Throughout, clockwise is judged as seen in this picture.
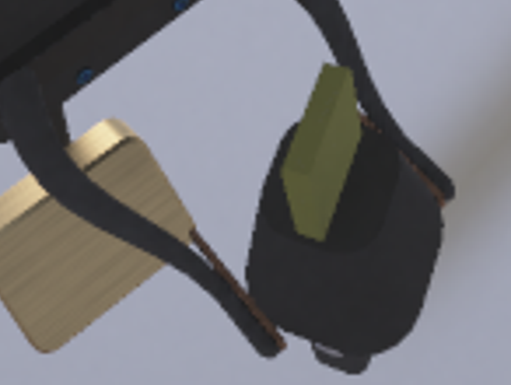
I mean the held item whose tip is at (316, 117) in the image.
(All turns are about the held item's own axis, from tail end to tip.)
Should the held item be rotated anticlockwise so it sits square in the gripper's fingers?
No

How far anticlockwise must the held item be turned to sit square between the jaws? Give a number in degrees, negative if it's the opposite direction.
-29.4
